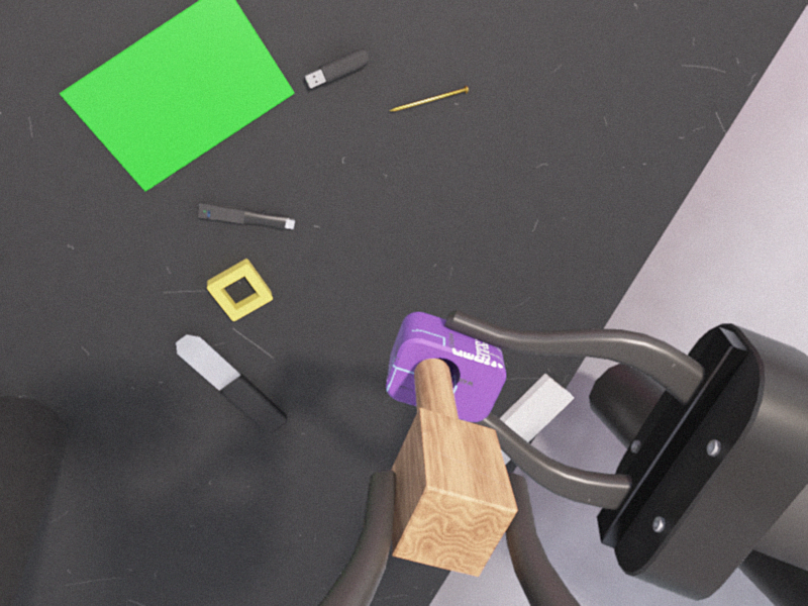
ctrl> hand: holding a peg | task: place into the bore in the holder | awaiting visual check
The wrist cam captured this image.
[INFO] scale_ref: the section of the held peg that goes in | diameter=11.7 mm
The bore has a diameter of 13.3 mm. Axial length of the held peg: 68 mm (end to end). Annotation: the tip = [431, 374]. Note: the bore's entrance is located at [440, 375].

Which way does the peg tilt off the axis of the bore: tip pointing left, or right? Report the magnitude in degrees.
Left, 5°

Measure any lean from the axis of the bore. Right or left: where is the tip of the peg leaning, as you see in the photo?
left

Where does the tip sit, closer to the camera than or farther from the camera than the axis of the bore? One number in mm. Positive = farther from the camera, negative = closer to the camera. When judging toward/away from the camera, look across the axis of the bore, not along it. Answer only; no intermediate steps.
-1.9

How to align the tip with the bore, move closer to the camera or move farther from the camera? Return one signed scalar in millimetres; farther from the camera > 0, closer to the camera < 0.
1.9

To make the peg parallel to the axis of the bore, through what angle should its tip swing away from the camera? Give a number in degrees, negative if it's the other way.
-1

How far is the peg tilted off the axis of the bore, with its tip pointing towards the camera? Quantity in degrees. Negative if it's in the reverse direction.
-1

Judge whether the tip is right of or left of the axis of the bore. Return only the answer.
Left

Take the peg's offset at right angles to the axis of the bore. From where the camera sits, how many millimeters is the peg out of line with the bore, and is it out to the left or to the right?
2.8 mm, to the left

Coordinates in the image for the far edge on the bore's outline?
[440, 391]

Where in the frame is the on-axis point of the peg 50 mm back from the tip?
[446, 478]

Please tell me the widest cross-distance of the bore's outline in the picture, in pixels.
40 px

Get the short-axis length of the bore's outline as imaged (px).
34 px

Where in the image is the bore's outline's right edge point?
[460, 375]

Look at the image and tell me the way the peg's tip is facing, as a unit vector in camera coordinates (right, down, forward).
[-0.04, -0.41, 0.91]

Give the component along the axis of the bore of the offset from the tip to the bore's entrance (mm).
2.4 mm

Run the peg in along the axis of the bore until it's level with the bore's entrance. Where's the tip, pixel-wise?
[431, 370]

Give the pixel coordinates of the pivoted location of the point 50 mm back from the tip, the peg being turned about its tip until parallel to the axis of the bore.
[430, 481]
